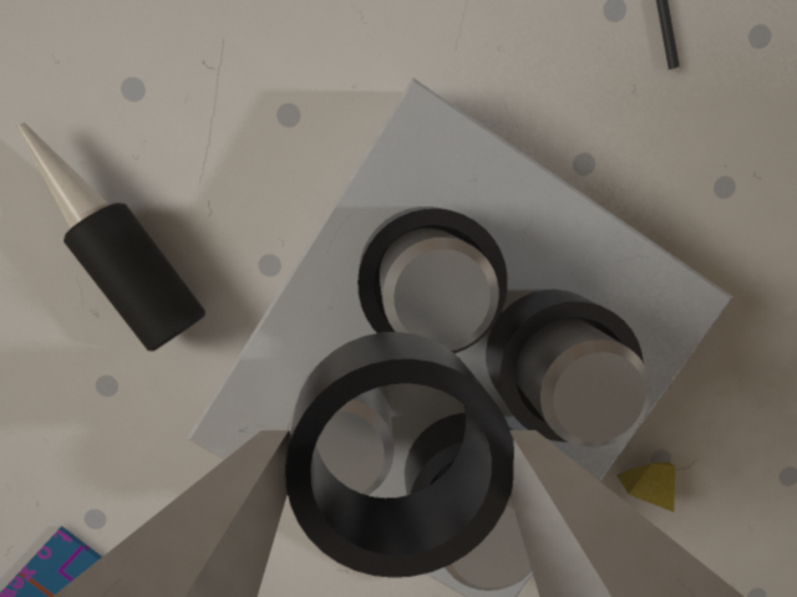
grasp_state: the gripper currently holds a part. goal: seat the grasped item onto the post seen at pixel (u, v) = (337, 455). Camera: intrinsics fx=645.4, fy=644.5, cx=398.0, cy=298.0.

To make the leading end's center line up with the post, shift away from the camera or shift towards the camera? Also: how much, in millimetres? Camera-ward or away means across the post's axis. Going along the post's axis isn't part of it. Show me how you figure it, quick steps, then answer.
Leading end at (390, 426), post at (337, 455)
Gap along the axis ≈ 17.0 mm
Pushed straight on, it lands at (387, 394)
Its miss has a component of 61.7 px towards the camera
Scale that way ≈ 4.93 px/mm
Offset = 61.7 / 4.93 = 12.5 mm
Answer: 12.5 mm away
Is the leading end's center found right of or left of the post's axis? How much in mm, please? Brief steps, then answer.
Leading end at (390, 426), post at (337, 455)
Gap along the axis ≈ 17.0 mm
Pushed straight on, it lands at (387, 394)
Its miss has a component of 49.0 px right
Scale that way ≈ 5.18 px/mm
Offset = 49.0 / 5.18 = 9.5 mm
Answer: 9.5 mm right
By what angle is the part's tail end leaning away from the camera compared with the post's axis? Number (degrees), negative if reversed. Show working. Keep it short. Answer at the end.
If it were straight, the part would be seen about 21° from end-on
It's seen about 21° from end-on
Its tail end leans 21 - 21 = 0°
Answer: 0
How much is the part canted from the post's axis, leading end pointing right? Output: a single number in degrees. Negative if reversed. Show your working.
Leading end at (390, 426)
10 mm back along its center line: (396, 449)
If it were straight, that would be at (393, 450)
The difference has a component of 3.6 px right
At about 6.61 px/mm, that's 3.6 / 6.61 = 0.5 mm
Its tail end leans asin(0.5 / 10) = 3° that way, so its leading end points left
Answer: -3
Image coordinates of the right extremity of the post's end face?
(384, 456)
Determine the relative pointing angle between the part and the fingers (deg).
6
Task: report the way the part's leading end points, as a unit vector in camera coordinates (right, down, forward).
[-0.10, -0.16, 0.98]
